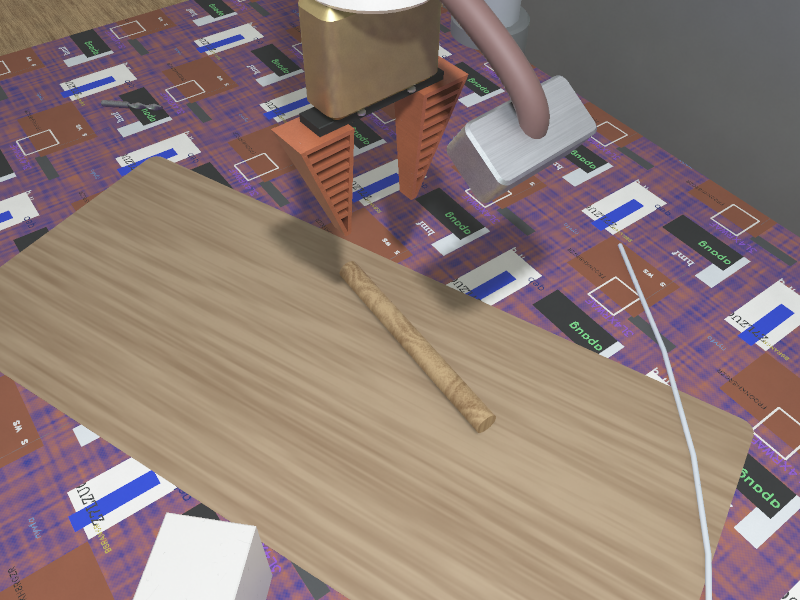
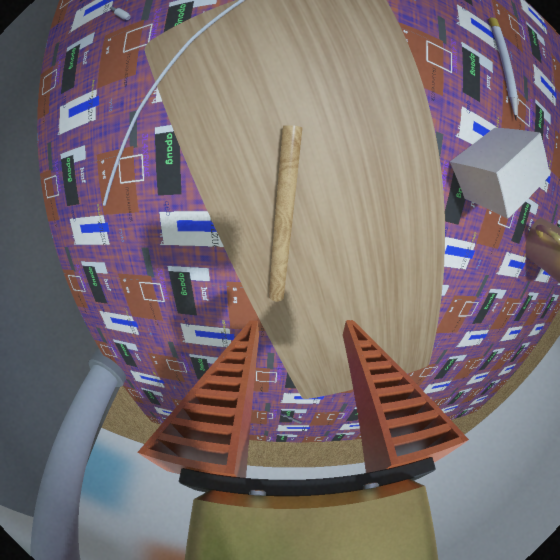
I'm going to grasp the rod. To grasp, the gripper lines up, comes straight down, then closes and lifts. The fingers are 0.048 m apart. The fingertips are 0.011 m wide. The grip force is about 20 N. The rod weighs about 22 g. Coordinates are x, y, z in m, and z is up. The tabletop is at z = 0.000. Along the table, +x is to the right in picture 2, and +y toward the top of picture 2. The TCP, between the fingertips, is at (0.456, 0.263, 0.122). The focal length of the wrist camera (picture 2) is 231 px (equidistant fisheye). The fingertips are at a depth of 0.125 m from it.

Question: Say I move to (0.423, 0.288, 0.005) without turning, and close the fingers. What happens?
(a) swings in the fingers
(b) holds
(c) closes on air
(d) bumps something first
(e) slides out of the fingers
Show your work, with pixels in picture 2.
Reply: Open fingertips: (235, 222) and (285, 221)
Their height above the table: 0.005 m
Way in: a finger hits the rod at (286, 218).
Answer: d
